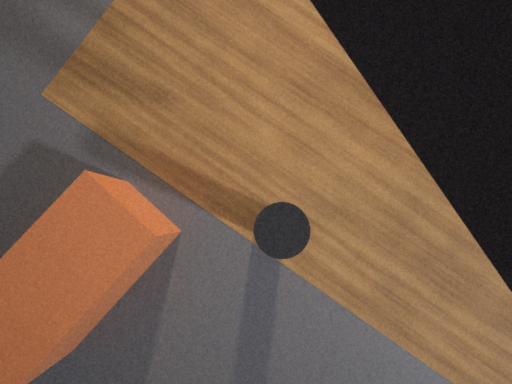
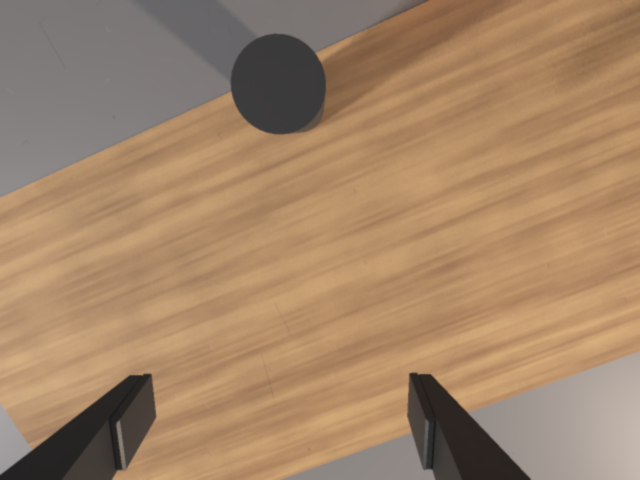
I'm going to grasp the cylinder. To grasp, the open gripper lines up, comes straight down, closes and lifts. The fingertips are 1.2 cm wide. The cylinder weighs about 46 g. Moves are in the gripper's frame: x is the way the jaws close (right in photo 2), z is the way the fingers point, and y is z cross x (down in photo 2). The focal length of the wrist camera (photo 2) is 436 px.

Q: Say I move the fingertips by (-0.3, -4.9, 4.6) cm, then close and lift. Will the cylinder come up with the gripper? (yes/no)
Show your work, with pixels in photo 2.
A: Open fingertips: (184, 170) and (377, 169)
Their height above the table: 9.2 cm
Way in: clear.
Between the pads: nothing. They close 0.5 cm to the side of it.
Answer: no
